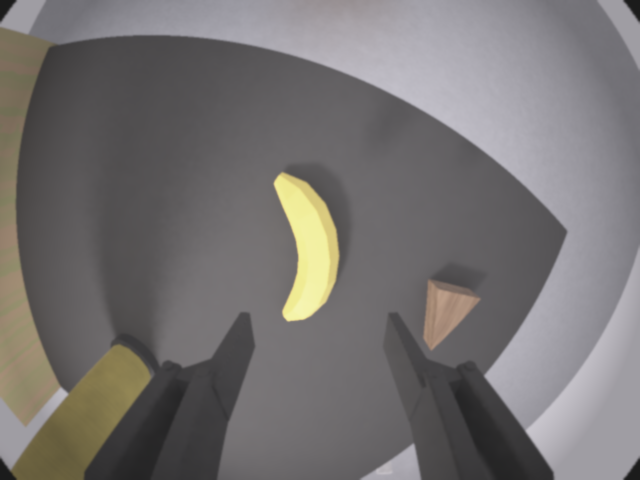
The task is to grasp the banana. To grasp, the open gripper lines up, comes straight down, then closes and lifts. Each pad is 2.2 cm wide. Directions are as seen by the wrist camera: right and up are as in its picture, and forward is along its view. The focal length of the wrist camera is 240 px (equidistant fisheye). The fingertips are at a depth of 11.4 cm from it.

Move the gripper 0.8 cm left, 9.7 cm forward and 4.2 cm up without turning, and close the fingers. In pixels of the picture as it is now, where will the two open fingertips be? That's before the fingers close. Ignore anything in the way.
(272, 245) and (348, 245)

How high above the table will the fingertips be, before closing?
0.6 cm

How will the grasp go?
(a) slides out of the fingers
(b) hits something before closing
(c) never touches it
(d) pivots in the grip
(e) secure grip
e

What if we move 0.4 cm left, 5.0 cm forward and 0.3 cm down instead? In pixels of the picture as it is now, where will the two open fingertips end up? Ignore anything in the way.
(265, 309) and (361, 310)

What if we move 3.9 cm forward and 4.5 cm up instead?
(266, 242) and (371, 242)
